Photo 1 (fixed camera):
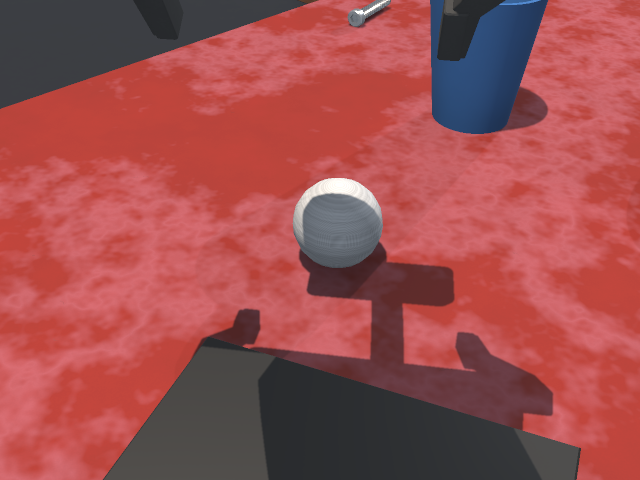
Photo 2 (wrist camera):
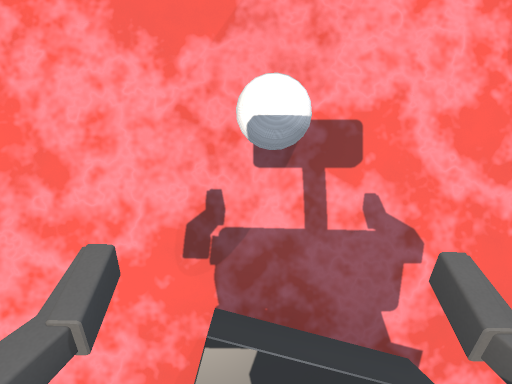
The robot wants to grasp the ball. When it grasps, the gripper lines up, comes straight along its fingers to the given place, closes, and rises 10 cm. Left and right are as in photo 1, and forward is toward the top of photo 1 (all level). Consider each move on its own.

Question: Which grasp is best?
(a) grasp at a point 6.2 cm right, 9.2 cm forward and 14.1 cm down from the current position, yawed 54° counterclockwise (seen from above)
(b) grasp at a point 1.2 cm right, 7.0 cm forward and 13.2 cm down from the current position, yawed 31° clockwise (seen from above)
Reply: (b)

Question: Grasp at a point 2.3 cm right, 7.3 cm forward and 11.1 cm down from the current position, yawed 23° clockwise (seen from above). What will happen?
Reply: It slips out of the fingers as they lift.

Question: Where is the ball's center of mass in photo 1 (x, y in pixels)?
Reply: (337, 222)

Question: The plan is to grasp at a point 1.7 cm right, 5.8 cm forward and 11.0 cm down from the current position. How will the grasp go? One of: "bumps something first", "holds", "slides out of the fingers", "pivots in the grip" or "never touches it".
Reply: never touches it

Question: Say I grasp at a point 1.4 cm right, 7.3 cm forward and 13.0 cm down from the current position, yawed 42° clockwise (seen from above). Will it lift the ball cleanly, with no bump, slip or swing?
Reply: Yes

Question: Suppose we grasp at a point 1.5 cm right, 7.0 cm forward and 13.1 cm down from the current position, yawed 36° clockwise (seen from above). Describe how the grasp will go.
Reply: It's held firmly, and lifts cleanly.

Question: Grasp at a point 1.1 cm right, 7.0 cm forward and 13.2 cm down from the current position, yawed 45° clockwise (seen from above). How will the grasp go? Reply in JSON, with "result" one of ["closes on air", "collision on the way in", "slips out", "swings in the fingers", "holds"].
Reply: {"result": "holds"}
